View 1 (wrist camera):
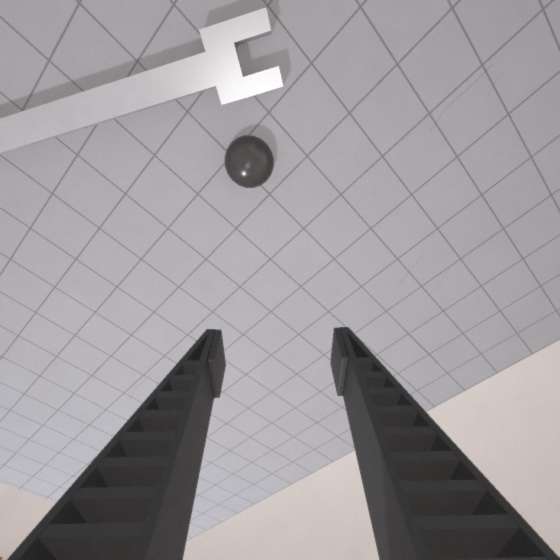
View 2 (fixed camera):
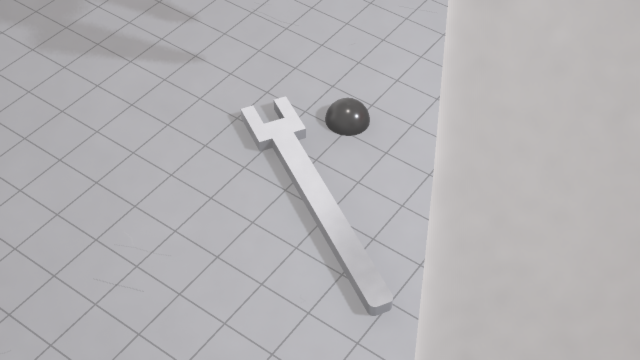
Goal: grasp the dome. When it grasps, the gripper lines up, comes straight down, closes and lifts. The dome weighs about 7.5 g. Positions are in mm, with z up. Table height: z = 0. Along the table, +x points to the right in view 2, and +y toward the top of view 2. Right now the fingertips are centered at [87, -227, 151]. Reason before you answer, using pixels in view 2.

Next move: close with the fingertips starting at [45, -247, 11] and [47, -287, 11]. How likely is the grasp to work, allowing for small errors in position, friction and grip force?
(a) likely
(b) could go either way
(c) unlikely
Open fingertips: [344, 104] and [347, 139]
Their height above the table: 11 mm
Way in: a finger hits the dome at [348, 99].
Answer: c
